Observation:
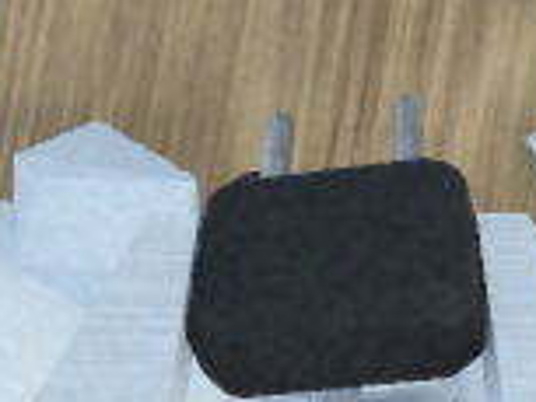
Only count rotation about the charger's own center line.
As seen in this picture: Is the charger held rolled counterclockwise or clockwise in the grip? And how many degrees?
Counterclockwise, 11.6 degrees
